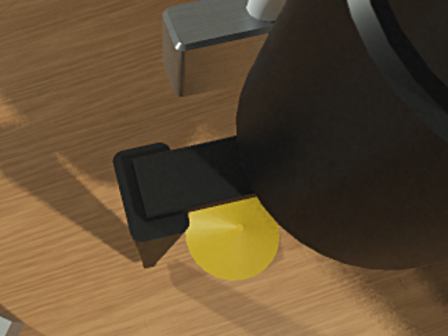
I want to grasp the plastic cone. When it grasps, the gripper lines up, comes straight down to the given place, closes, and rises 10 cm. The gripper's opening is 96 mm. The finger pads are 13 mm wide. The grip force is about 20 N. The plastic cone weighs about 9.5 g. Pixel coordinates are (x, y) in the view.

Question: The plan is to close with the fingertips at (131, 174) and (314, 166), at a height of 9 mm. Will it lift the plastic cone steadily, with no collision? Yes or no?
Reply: No
